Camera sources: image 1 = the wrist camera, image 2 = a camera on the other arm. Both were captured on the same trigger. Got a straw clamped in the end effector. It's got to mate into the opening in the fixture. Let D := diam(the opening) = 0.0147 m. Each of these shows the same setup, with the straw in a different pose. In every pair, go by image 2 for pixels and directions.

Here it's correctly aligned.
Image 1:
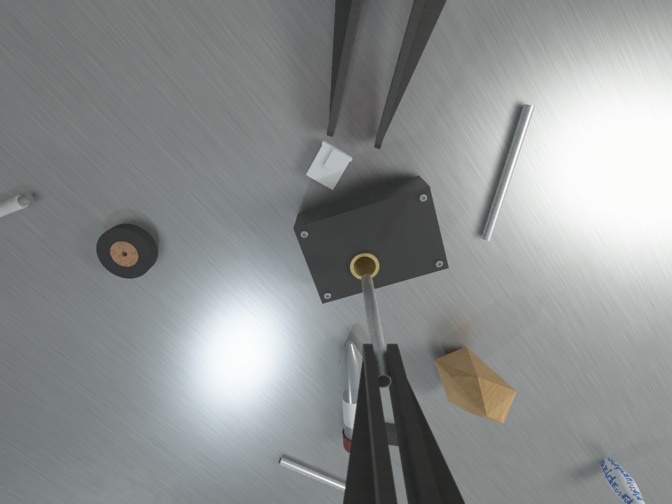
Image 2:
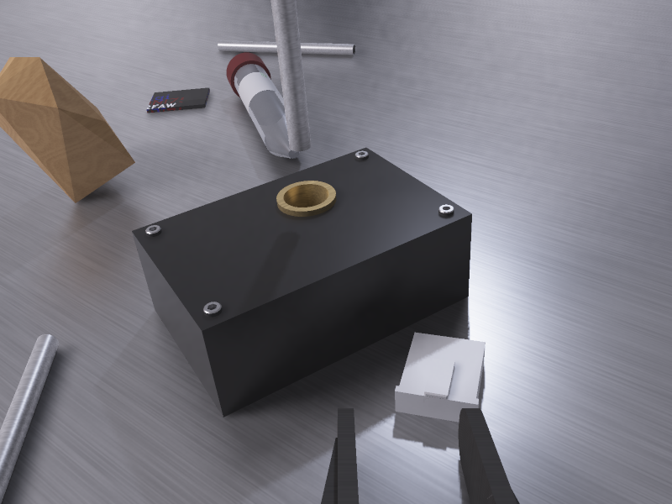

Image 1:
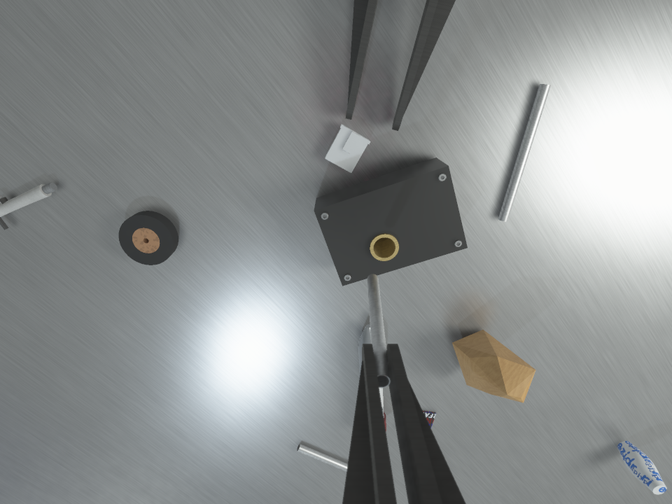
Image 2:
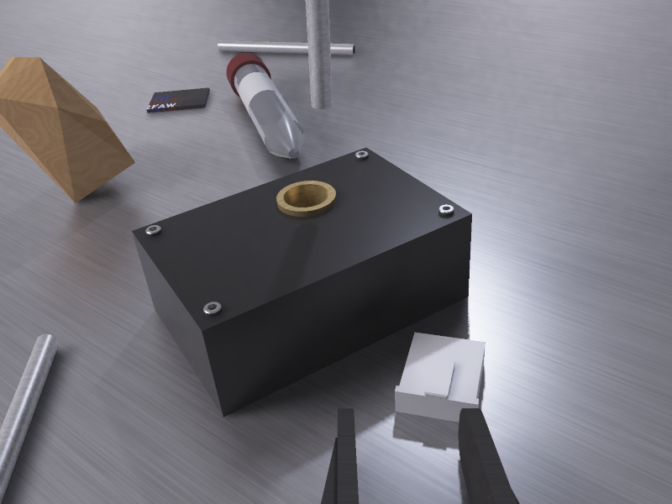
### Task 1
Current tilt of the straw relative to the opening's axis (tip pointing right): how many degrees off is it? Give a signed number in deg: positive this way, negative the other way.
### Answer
-3

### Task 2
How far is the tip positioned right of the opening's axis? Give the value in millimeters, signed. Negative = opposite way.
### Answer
8

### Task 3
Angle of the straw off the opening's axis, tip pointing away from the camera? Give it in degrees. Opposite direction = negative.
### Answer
-1
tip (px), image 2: [321, 104]
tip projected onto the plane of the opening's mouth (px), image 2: [328, 175]

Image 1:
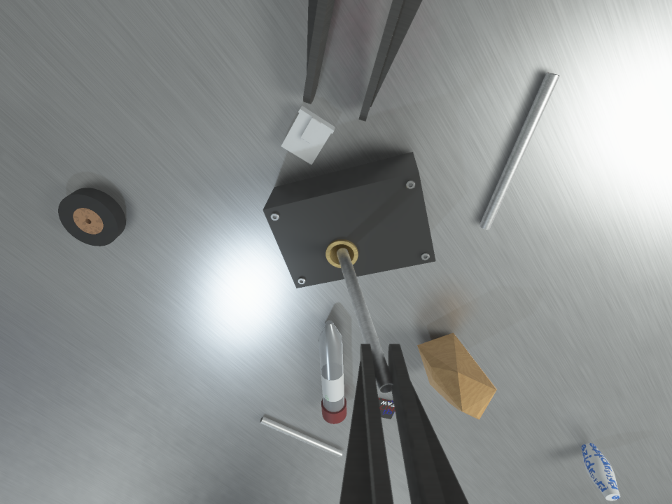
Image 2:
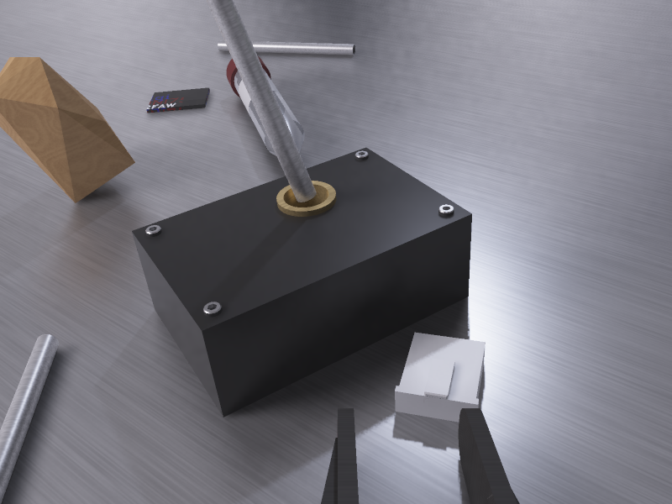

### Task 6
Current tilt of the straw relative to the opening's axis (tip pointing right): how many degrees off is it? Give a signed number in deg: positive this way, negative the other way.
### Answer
15

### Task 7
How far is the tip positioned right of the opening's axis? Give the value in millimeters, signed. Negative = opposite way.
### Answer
0

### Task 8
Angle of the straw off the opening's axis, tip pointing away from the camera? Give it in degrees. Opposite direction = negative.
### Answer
-3
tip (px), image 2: [306, 196]
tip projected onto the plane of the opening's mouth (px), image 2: [306, 199]

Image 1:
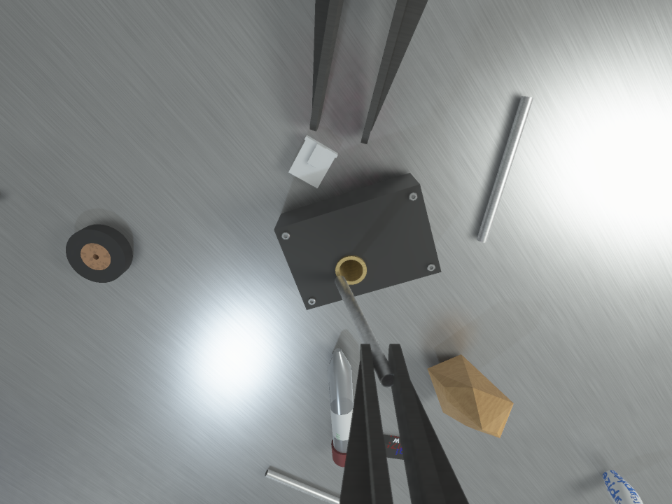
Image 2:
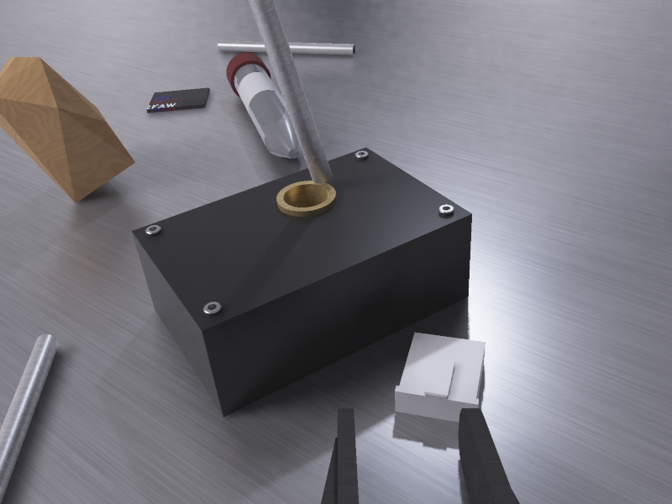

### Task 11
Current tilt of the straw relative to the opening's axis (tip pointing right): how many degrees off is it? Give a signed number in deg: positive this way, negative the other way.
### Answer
12

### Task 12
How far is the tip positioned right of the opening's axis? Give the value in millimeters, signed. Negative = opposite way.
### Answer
6

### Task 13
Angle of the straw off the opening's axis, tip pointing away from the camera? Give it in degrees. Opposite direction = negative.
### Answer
2
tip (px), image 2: [322, 177]
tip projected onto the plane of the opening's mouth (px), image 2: [322, 183]

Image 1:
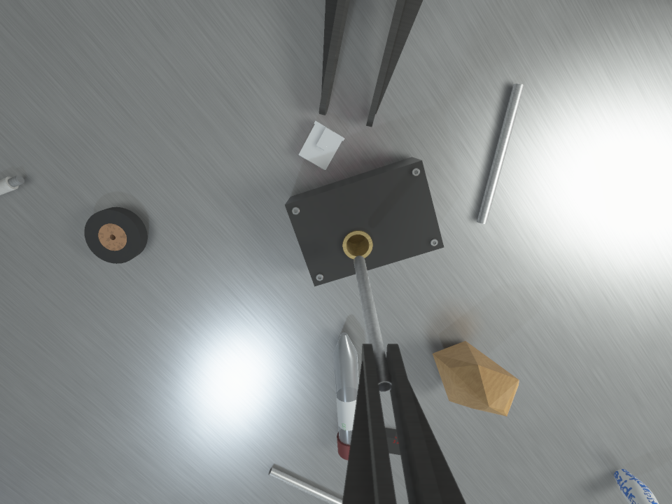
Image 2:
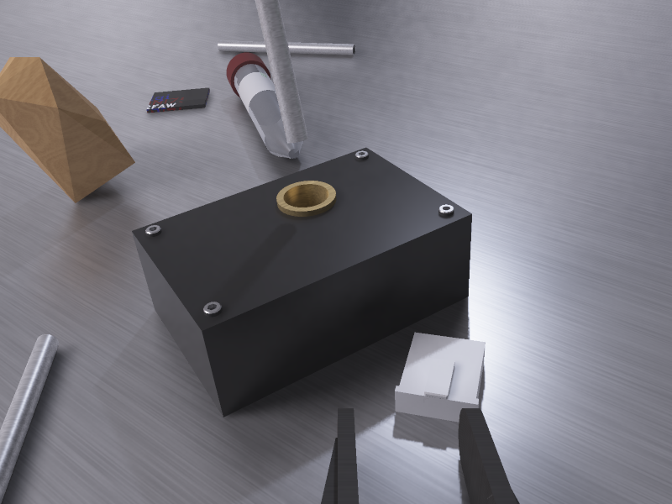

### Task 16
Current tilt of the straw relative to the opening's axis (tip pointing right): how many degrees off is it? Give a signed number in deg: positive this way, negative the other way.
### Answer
6

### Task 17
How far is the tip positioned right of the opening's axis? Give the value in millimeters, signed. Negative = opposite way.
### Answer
-1

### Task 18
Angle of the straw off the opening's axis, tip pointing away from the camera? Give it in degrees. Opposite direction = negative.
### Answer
-15
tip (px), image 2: [297, 140]
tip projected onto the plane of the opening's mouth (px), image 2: [303, 189]

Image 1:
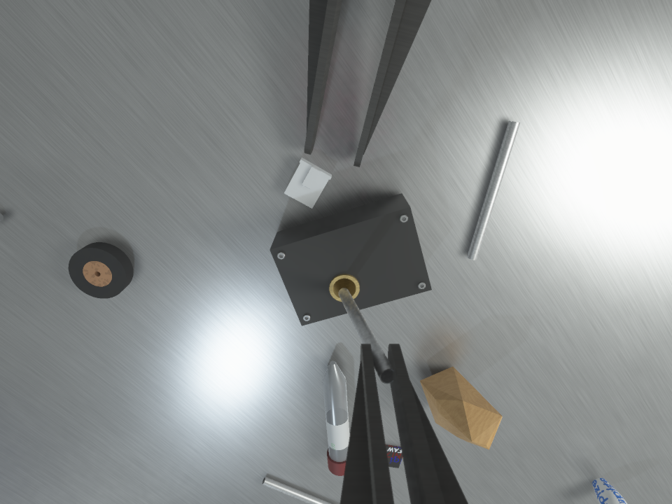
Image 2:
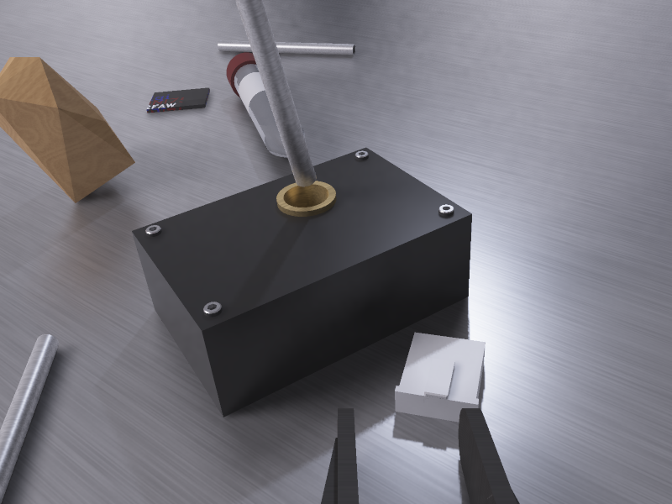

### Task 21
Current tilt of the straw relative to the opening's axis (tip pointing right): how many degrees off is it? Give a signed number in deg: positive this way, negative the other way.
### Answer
9

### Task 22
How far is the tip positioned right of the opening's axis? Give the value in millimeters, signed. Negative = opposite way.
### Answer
1

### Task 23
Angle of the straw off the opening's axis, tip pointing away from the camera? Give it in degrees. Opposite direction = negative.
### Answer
9
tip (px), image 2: [306, 179]
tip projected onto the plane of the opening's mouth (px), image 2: [308, 195]
